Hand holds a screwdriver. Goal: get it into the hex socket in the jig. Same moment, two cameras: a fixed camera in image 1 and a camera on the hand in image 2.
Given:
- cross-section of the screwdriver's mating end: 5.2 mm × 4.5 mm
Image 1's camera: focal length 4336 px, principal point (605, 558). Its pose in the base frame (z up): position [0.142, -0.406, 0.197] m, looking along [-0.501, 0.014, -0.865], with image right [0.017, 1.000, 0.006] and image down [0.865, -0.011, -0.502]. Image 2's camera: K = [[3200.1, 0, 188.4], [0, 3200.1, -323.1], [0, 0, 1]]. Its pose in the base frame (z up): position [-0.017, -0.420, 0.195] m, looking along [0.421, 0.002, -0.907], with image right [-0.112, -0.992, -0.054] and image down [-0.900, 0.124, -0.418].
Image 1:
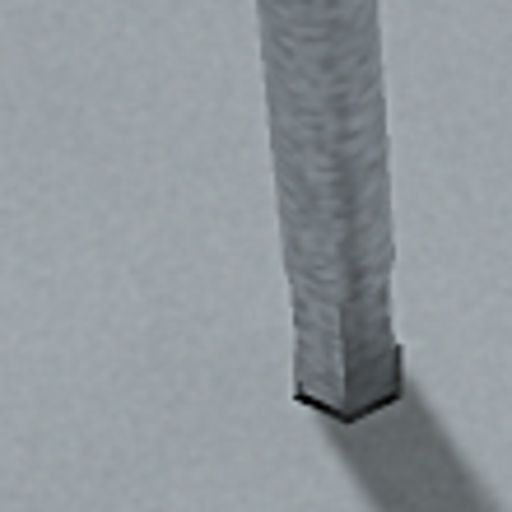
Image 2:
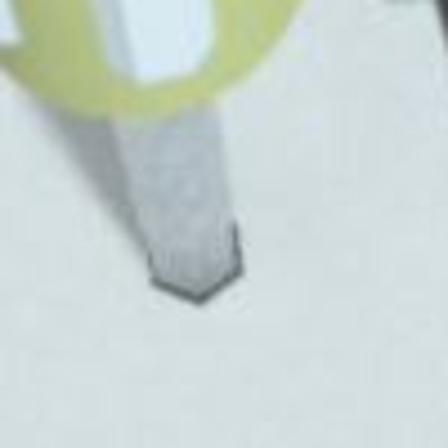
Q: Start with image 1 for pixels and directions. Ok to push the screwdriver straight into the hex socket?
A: Yes. It's lined up and straight, so push it straight in.
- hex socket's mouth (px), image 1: (348, 372)
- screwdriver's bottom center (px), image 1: (348, 371)
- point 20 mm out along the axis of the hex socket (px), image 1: (328, 129)
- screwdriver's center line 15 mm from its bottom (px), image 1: (333, 194)
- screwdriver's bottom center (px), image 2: (194, 252)
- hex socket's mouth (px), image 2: (194, 254)
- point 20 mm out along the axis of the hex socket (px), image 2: (173, 152)
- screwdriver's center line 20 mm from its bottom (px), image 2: (172, 148)
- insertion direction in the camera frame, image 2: [0.05, 0.42, 0.91]
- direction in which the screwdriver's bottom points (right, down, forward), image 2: [0.05, 0.42, 0.90]
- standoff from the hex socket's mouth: 0.0002 m
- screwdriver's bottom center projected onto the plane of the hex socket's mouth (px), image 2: (194, 253)
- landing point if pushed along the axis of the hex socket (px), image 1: (348, 373)
